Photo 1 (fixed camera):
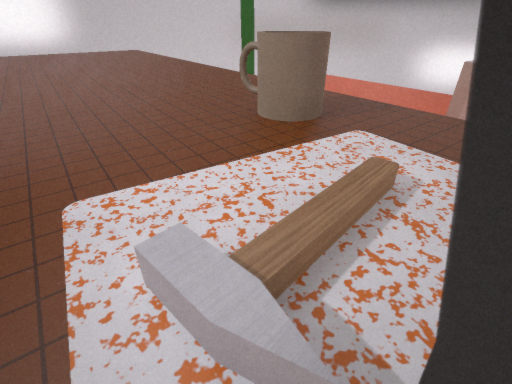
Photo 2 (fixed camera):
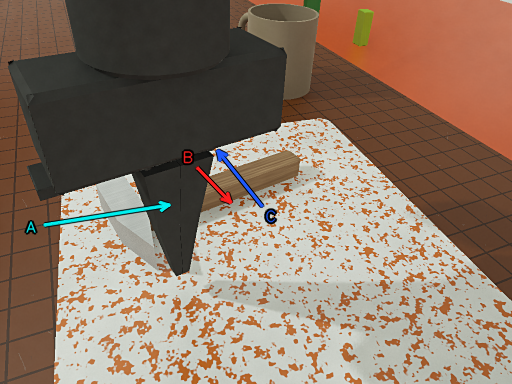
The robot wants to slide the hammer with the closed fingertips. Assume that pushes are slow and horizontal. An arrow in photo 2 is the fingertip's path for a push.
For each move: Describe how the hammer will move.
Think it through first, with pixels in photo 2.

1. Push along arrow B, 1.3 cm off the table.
Center of mass: (138, 212)
Path: (197, 168) to (230, 202)
Looking along the push, its line passes 6.7 cm left of the center of mass.
Pushing on the left turns it clockwise.
Answer: It slides, and turns clockwise by about 30° (seen from above).
